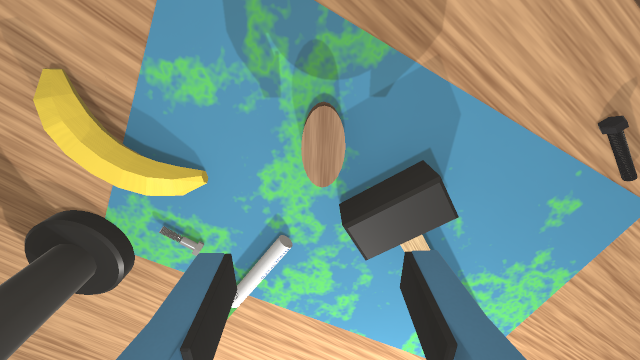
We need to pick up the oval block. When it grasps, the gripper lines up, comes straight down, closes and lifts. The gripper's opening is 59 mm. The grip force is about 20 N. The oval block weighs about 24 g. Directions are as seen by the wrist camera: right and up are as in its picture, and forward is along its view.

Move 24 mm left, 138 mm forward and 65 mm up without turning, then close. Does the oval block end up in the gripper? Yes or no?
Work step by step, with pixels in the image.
Open fingertips: [256, 141] and [325, 141]
Their height above the table: 3 mm
Way in: a finger hits the oval block at [327, 137].
Answer: No

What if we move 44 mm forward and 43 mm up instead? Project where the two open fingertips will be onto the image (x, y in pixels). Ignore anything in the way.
[261, 159] and [376, 158]
